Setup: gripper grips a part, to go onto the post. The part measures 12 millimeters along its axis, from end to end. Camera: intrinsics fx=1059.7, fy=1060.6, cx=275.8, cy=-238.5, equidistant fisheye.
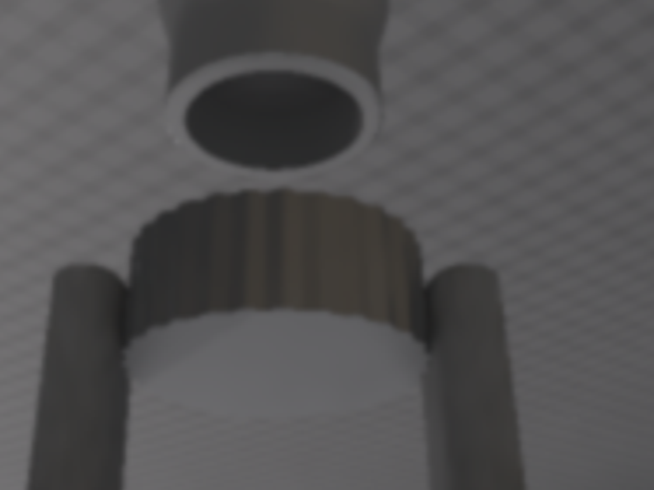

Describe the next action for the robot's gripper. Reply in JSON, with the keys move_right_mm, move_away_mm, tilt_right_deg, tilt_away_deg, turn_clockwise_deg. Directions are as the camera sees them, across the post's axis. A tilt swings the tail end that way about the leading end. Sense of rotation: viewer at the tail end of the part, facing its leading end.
{"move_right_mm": -0.2, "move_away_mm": 0.0, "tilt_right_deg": 0, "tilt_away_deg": 0, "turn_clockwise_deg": 0}
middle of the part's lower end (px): (275, 260)
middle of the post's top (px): (274, 123)
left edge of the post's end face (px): (168, 122)
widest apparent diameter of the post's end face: 211 px
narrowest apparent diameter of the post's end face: 118 px
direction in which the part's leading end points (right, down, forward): [0.00, -0.59, 0.81]
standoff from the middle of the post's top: 17.5 mm
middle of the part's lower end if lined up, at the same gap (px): (273, 260)
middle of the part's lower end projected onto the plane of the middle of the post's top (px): (276, 123)
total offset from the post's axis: 0.2 mm
